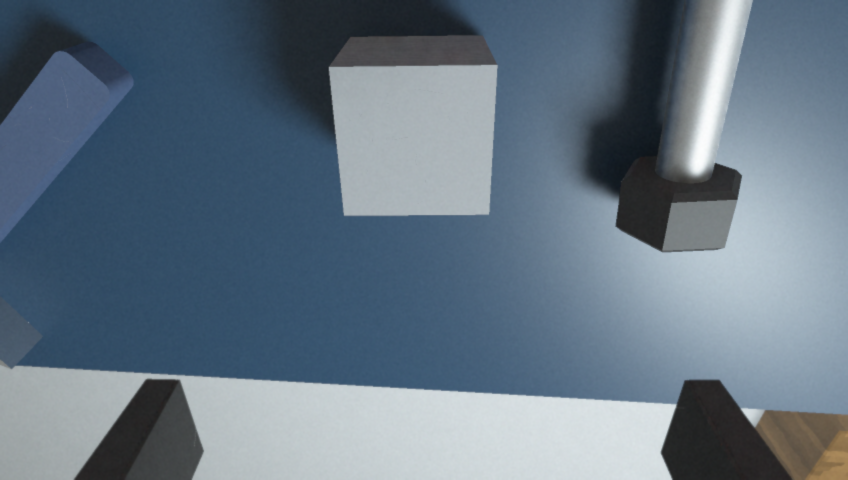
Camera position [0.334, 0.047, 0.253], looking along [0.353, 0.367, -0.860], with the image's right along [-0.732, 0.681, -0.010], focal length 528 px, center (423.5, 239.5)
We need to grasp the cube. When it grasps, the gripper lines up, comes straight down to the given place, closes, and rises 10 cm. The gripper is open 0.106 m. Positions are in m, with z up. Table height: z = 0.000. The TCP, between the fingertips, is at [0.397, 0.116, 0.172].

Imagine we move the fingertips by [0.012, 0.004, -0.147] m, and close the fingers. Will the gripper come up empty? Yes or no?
No

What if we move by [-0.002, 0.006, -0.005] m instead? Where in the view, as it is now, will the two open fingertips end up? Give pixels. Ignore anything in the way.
[227, 409] and [684, 410]

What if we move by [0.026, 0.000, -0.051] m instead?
[208, 327] and [536, 327]
